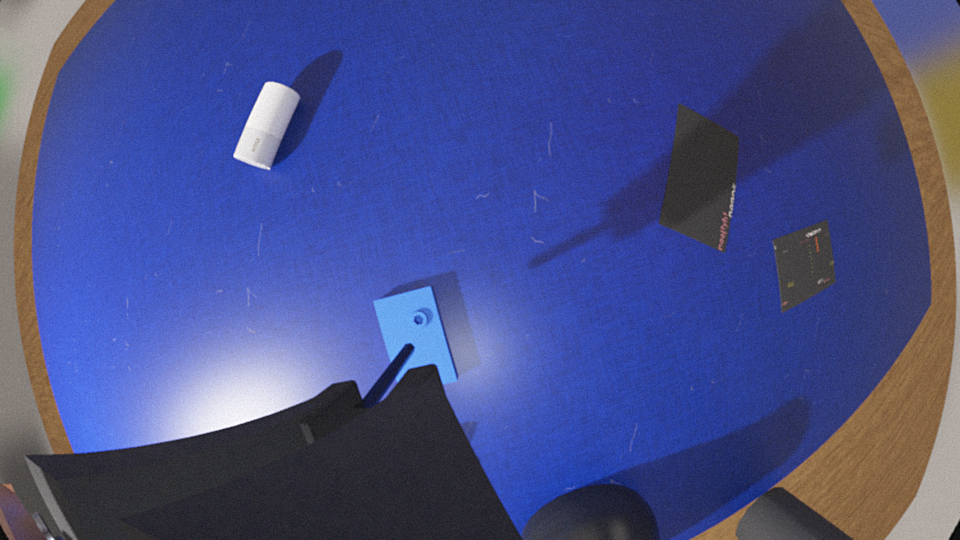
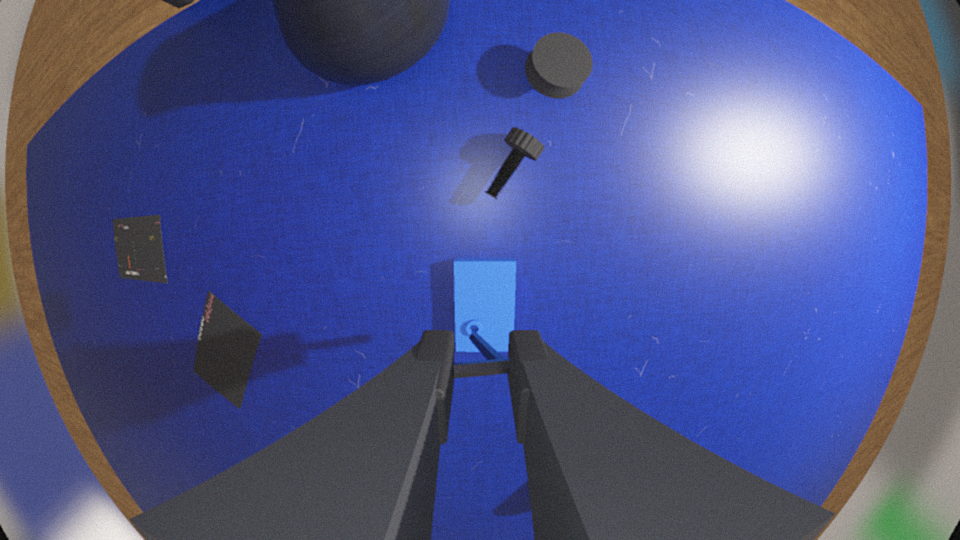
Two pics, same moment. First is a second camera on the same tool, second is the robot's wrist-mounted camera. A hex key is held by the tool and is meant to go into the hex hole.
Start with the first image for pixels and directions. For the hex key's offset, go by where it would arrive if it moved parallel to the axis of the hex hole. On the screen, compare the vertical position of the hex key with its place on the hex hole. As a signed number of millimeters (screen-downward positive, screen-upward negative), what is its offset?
+7.8 mm
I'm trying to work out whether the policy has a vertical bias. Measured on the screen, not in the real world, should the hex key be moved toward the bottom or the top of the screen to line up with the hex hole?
Top
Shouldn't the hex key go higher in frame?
Yes
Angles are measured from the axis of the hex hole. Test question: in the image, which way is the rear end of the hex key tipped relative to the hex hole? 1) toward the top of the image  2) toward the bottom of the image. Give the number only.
2
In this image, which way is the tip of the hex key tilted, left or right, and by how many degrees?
Right, 8 degrees
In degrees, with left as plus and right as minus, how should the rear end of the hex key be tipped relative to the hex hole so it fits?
-8°
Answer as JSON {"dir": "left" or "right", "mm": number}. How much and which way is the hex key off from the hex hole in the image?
{"dir": "right", "mm": 1.7}
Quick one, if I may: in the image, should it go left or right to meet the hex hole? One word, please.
left
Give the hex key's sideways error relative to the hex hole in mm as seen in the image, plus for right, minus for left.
+1.7 mm
